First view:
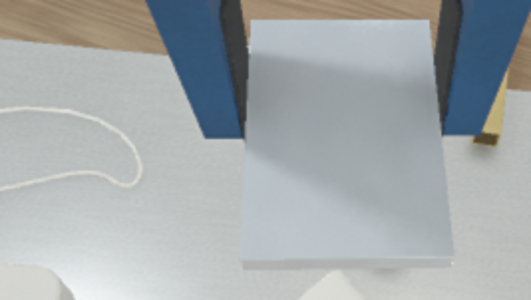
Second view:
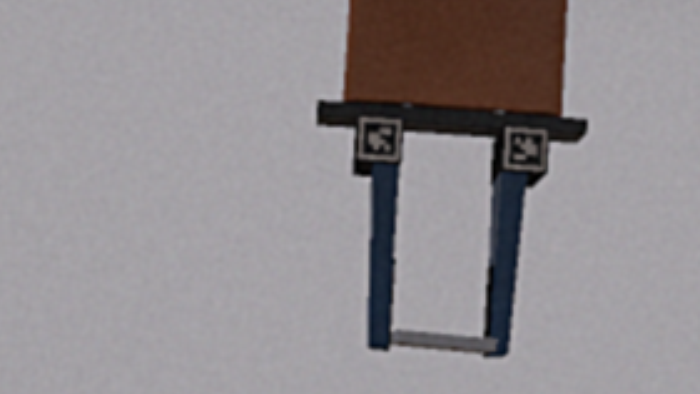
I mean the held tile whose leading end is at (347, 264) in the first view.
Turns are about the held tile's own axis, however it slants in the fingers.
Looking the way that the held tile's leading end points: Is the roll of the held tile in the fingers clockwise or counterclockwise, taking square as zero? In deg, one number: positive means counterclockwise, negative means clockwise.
2

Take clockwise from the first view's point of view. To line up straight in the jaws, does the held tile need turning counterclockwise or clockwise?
Counterclockwise
